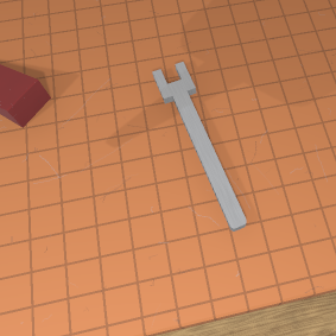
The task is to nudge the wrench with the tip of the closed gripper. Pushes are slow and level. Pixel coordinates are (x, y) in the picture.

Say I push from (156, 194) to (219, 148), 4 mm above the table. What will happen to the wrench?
It slides, and turns counterclockwise by about 15° (seen from above).
